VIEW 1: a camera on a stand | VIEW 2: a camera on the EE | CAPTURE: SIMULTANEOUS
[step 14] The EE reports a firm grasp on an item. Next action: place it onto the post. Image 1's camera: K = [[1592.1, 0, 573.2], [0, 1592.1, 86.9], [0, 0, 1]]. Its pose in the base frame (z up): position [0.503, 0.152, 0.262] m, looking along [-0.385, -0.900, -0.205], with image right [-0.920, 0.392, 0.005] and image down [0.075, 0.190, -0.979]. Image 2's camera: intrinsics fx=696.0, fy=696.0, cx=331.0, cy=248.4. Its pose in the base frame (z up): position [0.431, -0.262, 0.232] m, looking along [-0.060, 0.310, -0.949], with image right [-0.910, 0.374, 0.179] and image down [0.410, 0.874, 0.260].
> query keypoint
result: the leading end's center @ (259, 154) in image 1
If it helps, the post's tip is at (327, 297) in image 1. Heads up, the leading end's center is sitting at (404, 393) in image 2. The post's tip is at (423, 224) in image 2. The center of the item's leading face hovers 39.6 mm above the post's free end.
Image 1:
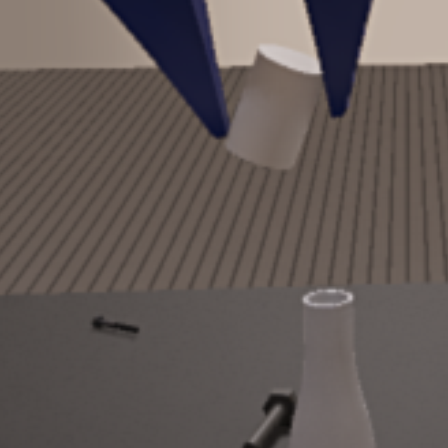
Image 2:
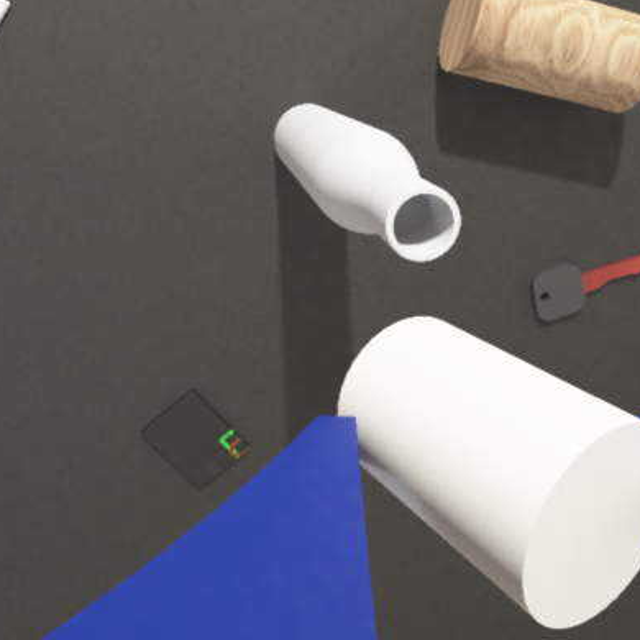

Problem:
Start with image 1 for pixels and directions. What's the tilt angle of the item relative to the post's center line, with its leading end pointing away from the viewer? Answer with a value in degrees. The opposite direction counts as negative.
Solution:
5

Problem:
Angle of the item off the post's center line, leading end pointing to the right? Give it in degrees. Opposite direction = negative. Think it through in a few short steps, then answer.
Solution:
Leading end at (259, 154)
20 mm back along its center line: (286, 79)
If it were straight, that would be at (256, 73)
The difference has a component of 30.0 px to the right
At about 4.24 px/mm, that's 30.0 / 4.24 = 7.1 mm
Its rear end leans asin(7.1 / 20) = 21° that way, so its leading end points to the left
=> -21

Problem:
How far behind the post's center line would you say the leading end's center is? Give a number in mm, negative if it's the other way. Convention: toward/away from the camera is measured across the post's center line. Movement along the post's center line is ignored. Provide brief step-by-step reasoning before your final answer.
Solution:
Image 1: leading end at (259, 154), post at (327, 297)
Image 2: leading end at (404, 393), post at (423, 224)
Let g be the gap along the axis, d the offset away from image 1's camera, and s the offset to the right in image 1
s ≈ -15.6 mm
In image 1 it looks 35.2 mm out along the axis: 0.94 g + 0.33 d + 0.01 s = 35.2
In image 2 it looks 9.3 mm out along the axis: 0.38 g - 0.67 d + 0.64 s = 9.3
Solving: g = 39.8 mm, d = -6.2 mm
=> -6.2
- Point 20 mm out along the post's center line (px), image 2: (469, 258)
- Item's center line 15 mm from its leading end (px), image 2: (506, 461)
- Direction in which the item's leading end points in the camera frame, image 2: [-0.52, -0.24, 0.82]
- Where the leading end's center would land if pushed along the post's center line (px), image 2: (336, 281)
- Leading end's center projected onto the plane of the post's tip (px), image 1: (264, 309)
